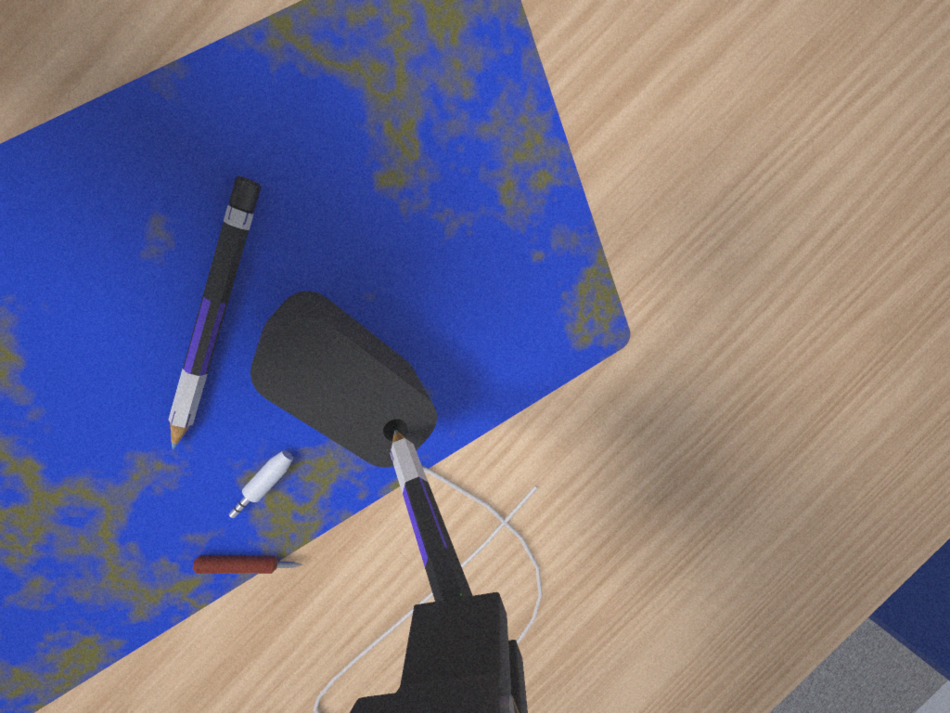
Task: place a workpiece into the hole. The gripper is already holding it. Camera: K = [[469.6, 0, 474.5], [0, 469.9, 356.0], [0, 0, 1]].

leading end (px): (395, 431)
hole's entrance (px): (395, 430)
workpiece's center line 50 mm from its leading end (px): (424, 513)
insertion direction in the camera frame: [-0.31, -0.33, 0.89]
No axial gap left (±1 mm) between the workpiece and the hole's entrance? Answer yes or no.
yes
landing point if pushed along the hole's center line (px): (395, 430)
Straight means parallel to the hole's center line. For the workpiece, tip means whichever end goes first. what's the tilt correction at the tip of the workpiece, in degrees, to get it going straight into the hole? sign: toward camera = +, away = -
-3°
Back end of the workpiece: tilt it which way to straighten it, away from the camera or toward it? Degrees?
Toward the camera, 3°
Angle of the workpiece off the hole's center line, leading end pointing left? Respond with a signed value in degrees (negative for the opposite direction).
0
